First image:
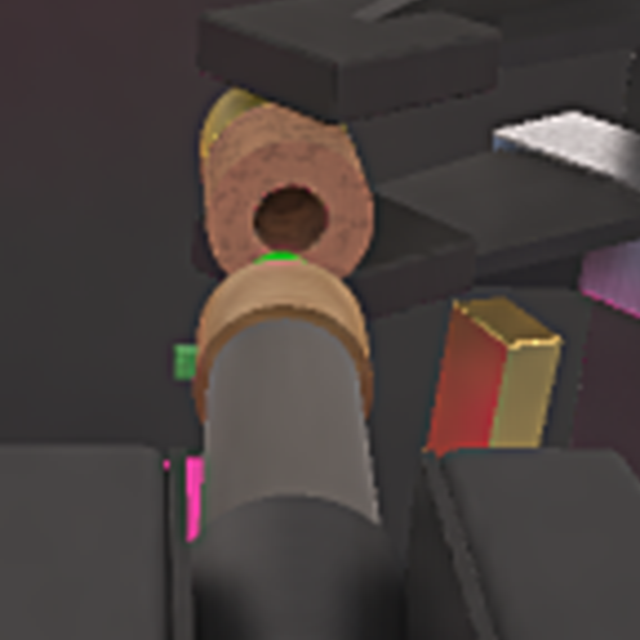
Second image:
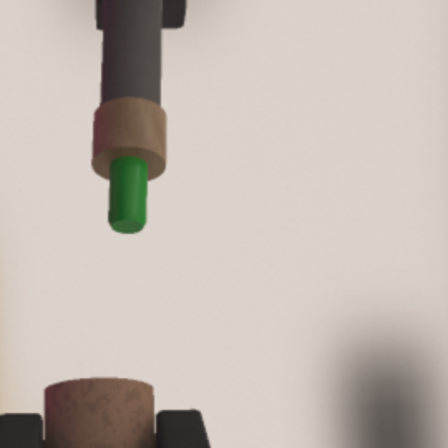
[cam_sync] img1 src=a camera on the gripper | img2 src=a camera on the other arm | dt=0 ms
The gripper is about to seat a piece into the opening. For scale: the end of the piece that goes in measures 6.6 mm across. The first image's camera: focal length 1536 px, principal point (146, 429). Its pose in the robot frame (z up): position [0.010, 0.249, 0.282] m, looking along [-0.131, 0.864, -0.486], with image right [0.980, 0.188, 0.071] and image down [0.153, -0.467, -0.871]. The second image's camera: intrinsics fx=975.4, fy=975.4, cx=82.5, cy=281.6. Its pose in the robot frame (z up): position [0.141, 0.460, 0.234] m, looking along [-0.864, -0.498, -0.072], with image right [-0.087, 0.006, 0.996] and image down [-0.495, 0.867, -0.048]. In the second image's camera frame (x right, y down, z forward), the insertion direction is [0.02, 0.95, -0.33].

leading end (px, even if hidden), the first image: (279, 285)
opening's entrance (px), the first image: (290, 221)
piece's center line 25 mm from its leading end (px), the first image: (283, 408)
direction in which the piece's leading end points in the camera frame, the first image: [0.06, -0.43, 0.90]
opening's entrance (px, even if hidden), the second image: (98, 390)
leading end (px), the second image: (127, 227)
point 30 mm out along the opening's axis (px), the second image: (94, 213)
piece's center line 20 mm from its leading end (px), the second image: (129, 125)
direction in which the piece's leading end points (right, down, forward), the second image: [-0.04, 0.92, -0.38]
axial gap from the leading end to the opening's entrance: 28.9 mm
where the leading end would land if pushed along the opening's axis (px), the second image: (133, 394)
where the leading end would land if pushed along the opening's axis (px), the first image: (257, 170)
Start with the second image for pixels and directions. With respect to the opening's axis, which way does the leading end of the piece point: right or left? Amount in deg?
left, 3.3°
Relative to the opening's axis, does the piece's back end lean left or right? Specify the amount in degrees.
right, 3.3°
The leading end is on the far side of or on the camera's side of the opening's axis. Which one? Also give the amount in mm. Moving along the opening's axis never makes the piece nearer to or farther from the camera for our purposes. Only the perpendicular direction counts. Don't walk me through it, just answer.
far side, 3.7 mm
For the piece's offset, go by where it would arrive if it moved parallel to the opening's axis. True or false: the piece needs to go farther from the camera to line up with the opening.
False
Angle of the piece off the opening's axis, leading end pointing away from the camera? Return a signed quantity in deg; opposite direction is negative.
-3.8
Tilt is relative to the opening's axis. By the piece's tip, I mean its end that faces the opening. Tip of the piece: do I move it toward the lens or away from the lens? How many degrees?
Away from the lens, 3.8°
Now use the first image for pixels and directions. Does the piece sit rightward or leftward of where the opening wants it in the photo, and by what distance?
Leftward, 2.2 mm
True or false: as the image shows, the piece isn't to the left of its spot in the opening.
False
